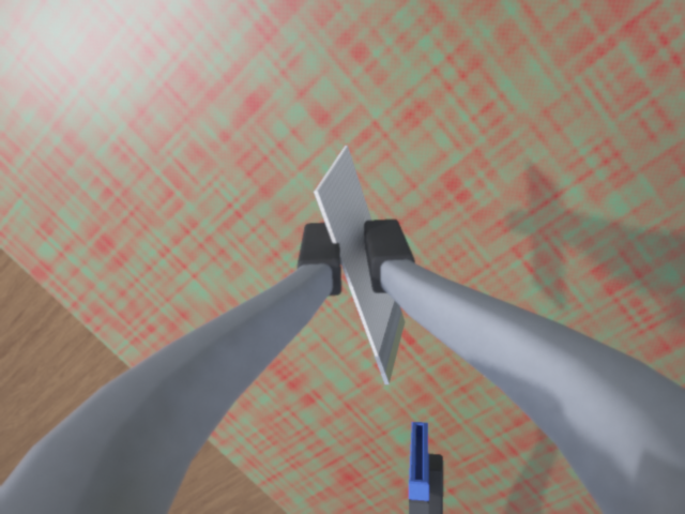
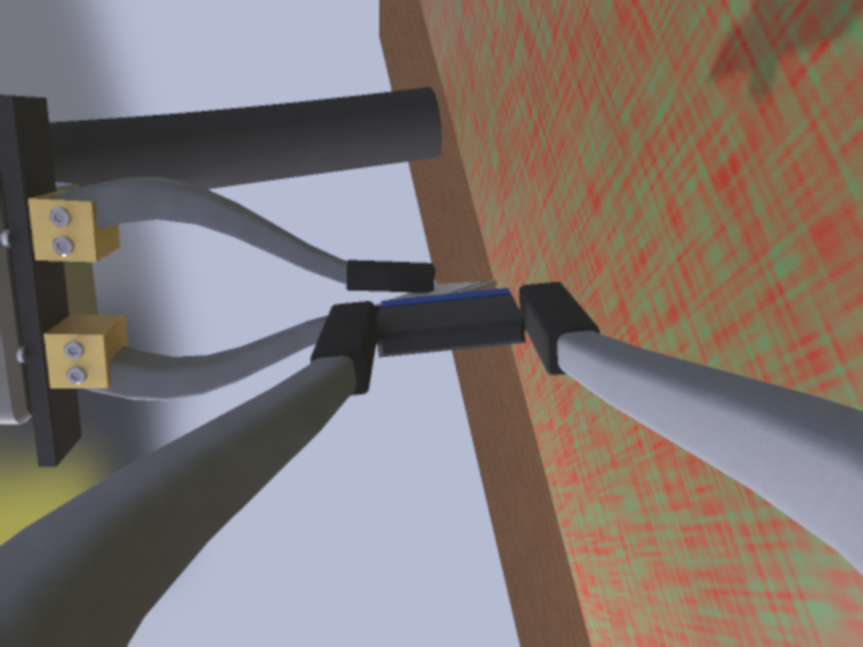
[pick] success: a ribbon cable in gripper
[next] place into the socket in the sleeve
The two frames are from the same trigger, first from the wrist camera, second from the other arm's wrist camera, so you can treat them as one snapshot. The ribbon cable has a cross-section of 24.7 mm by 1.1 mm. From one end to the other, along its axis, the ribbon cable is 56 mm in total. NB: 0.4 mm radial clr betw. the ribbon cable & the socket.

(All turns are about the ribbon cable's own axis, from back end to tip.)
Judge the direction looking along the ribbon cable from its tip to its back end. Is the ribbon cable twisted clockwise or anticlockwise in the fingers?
anticlockwise
